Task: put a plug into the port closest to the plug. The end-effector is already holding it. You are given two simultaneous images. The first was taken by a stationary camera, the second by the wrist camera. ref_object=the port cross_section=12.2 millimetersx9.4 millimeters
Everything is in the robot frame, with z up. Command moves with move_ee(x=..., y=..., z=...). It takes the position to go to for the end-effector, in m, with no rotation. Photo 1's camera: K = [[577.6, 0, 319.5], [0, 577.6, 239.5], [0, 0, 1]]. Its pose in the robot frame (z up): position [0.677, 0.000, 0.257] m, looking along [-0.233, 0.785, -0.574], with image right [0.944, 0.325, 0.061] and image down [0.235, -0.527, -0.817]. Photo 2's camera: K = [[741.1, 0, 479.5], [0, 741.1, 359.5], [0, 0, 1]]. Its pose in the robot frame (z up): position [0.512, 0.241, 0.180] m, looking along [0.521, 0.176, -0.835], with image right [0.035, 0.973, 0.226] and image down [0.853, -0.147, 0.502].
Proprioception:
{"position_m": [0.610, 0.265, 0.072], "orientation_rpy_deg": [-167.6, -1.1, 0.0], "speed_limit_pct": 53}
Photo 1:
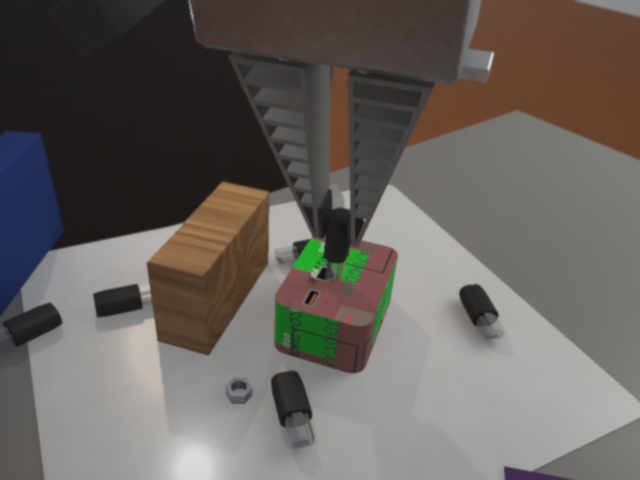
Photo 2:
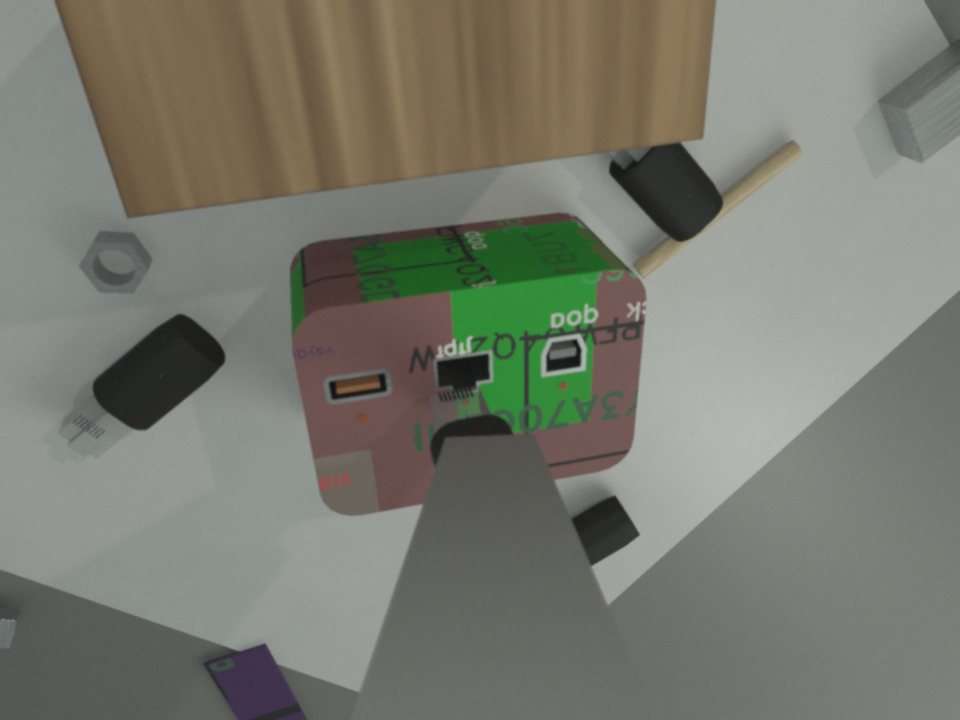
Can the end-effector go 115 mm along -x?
move_ee(x=0.495, y=0.265, z=0.072)
